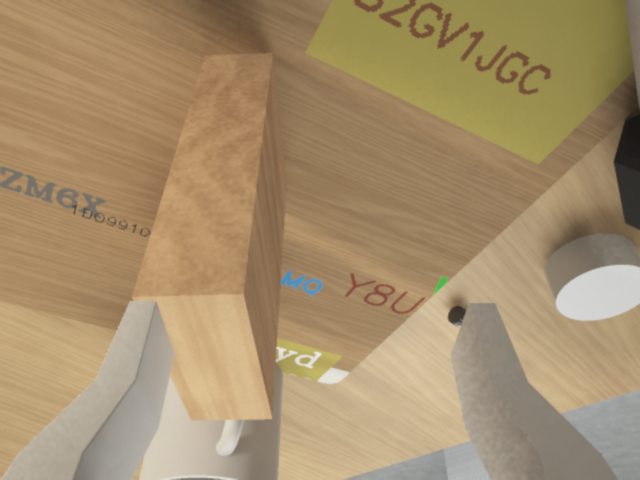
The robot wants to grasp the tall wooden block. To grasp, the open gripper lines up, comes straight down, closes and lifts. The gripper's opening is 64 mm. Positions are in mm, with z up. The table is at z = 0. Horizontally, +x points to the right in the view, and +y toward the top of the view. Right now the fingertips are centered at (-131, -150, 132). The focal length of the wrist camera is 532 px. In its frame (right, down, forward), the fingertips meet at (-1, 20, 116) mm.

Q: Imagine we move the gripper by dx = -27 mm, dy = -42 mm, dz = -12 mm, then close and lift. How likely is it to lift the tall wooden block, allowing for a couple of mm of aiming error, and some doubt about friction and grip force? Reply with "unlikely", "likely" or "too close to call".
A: too close to call
